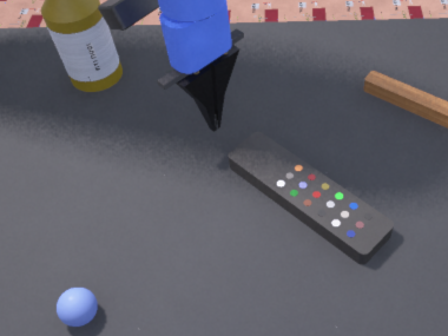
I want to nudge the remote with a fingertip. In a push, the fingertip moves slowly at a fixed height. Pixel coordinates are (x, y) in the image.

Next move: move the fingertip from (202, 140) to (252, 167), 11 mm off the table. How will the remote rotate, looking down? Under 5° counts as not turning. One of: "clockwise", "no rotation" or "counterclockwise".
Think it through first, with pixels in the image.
In the image, it goes mostly right.
The center of mass is at (306, 193).
The push's line passes through the center of mass.
Pushing right, through the center of mass, slides it with almost no turn.
Answer: no rotation
